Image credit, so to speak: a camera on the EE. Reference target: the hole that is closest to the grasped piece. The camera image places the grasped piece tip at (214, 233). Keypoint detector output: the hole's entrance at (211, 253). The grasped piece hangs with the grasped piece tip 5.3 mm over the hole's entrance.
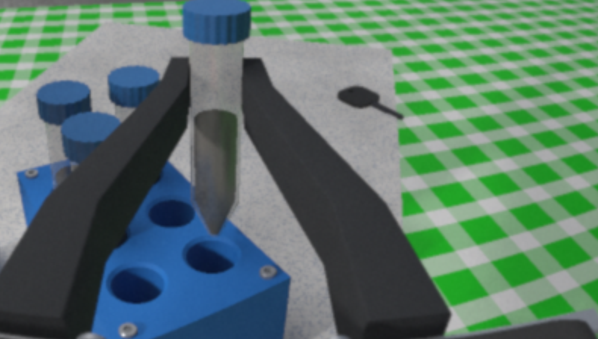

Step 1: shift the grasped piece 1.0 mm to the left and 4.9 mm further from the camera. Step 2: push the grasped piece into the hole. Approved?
No. That move goes the wrong way. Tilt the grasped piece's rear end 3 degrees nearer to the camera, pivoting on its leading end. Shift the grasped piece 1.0 mm to the left and 4.9 mm nearer to the camera. Then push it straight in.
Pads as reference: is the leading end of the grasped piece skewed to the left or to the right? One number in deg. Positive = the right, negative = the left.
0
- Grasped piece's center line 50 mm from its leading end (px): (215, 104)
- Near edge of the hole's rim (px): (211, 271)
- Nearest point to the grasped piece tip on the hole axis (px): (211, 242)
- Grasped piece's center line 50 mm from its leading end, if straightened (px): (216, 108)
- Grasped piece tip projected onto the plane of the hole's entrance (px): (214, 244)
